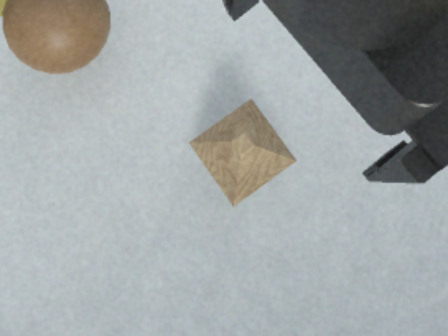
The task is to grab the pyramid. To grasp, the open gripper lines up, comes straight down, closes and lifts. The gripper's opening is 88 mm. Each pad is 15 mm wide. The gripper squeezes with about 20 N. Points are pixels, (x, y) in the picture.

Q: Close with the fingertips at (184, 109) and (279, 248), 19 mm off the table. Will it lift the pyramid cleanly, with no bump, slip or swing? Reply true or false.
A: true
